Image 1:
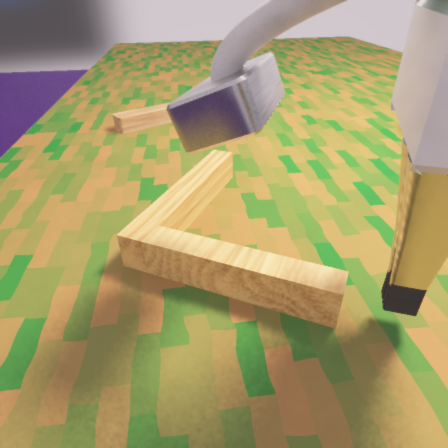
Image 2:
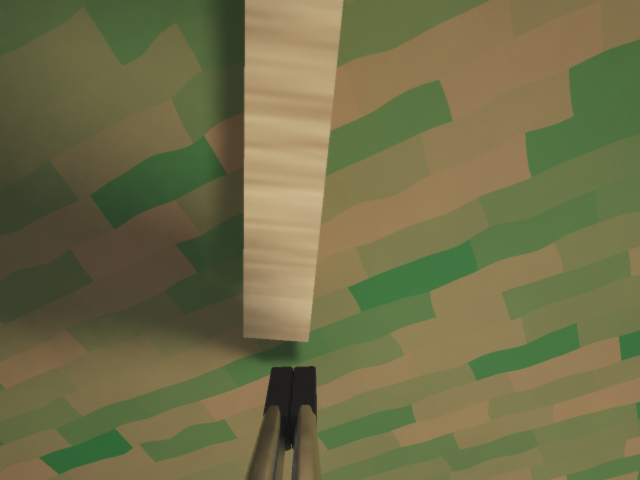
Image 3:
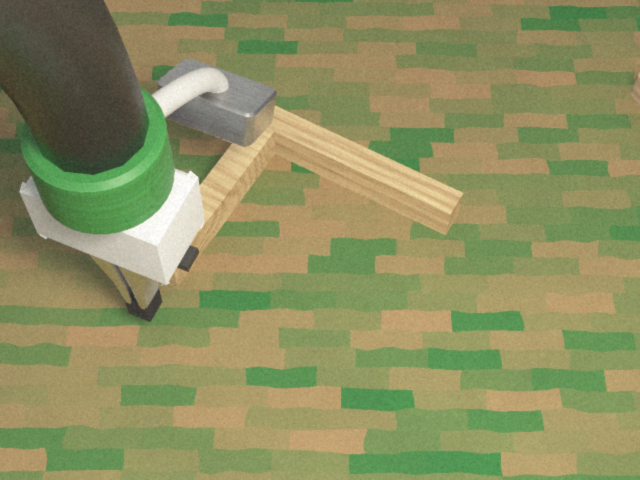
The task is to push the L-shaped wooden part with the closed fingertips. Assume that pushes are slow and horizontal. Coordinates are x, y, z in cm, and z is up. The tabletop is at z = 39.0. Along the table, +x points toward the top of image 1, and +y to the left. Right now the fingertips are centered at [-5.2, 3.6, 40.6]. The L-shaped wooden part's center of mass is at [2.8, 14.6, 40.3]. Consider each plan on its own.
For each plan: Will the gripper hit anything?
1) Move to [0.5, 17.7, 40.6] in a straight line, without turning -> Yes.
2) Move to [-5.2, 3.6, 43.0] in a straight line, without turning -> No.
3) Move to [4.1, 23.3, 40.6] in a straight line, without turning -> Yes.
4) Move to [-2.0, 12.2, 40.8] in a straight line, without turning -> Yes.
